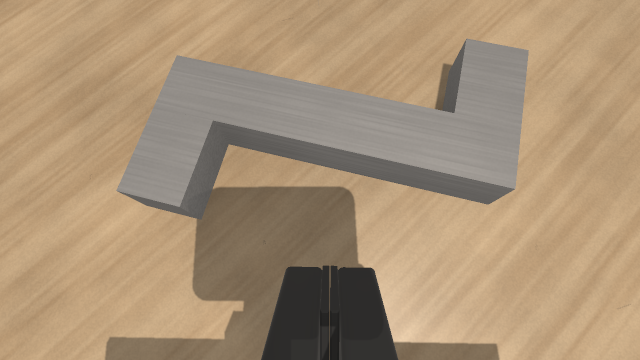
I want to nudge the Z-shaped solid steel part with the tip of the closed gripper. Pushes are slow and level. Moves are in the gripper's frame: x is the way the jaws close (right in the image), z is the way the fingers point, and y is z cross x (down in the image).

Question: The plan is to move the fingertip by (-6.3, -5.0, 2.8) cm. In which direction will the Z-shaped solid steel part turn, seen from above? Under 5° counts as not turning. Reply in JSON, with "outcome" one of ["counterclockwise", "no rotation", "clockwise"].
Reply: {"outcome": "clockwise"}

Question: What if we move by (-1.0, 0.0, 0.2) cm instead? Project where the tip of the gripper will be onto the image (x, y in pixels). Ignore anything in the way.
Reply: (300, 289)
